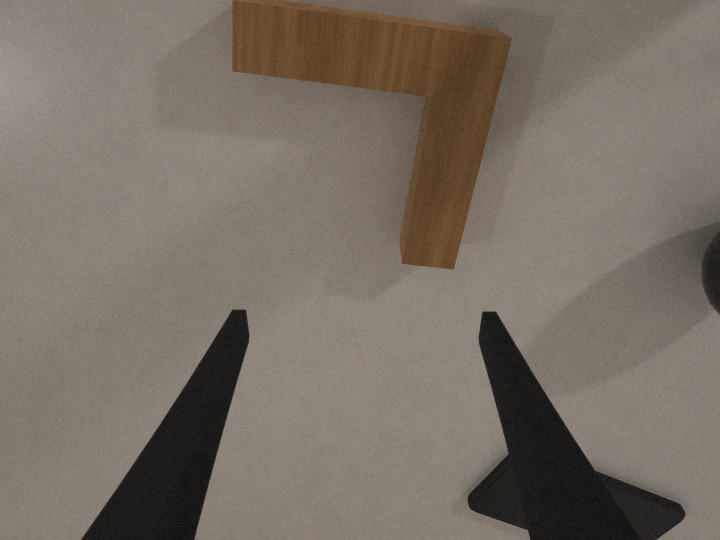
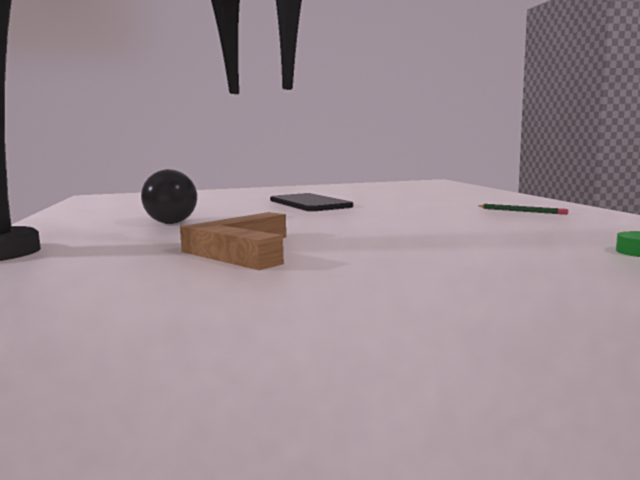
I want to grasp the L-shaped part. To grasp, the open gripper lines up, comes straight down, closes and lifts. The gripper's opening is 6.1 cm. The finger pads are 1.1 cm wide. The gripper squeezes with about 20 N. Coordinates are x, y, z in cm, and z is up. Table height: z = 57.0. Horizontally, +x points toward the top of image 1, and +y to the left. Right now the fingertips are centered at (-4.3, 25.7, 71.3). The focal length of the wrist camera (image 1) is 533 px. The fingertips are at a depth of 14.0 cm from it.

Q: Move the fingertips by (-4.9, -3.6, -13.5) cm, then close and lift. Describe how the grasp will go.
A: It's held firmly, and lifts cleanly.
